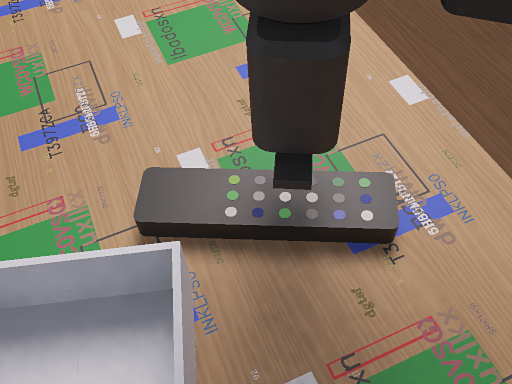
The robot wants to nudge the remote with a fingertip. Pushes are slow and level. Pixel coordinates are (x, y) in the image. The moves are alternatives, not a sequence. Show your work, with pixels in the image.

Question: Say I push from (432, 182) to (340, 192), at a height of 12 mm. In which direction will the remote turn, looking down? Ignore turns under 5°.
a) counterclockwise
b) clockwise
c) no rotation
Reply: Center of mass: (265, 204)
The line of the push goes through the center of mass.
That leaves almost no lever to turn it.
Answer: c

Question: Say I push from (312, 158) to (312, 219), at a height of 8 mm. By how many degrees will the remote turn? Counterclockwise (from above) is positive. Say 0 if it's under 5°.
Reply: Center of mass: (265, 204)
Looking along the push, its line passes 29 mm left of the center of mass.
Pushing on the left turns it clockwise.
Answer: -22
